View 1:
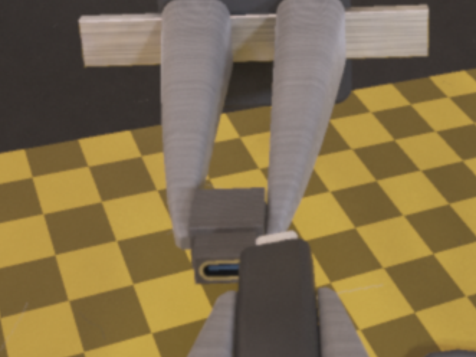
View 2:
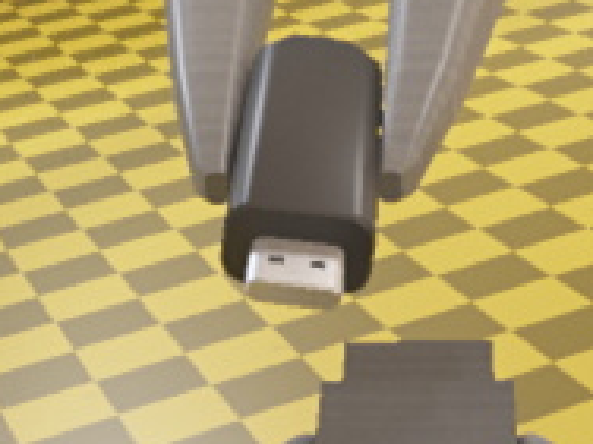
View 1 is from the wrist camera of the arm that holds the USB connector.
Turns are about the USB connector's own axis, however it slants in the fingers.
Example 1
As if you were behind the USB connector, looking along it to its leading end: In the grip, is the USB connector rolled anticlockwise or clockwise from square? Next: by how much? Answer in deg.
Anticlockwise, 9°
